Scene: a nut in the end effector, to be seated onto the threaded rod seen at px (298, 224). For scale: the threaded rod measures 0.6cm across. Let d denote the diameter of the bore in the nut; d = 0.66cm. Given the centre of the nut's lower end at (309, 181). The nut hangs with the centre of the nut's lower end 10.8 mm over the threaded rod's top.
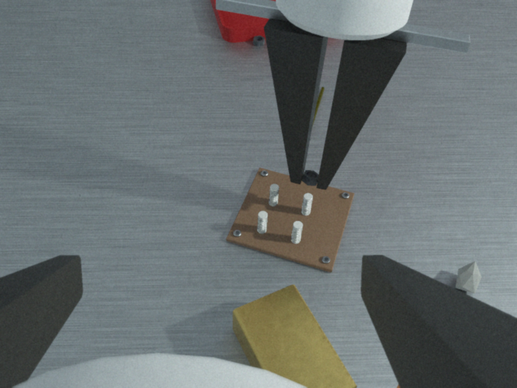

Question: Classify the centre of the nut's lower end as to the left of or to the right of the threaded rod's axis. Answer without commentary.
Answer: right
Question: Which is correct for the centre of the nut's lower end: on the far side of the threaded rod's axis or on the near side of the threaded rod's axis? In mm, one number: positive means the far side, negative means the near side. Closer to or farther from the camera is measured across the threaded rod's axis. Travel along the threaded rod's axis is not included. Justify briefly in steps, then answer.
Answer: Leading end at (309, 181), threaded rod at (298, 224)
Gap along the axis ≈ 10.8 mm
Pushed straight on, it lands at (307, 192)
Its miss has a component of 33.2 px to the far side
Scale that way ≈ 1.23 px/mm
Offset = 33.2 / 1.23 = 27.0 mm
Final answer: 27.0
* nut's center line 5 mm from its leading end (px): (311, 174)
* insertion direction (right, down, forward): [-0.03, 0.65, 0.76]
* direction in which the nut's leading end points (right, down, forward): [-0.22, 0.76, 0.61]
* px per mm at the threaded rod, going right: 1.6
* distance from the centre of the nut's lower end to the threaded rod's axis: 27.2 mm
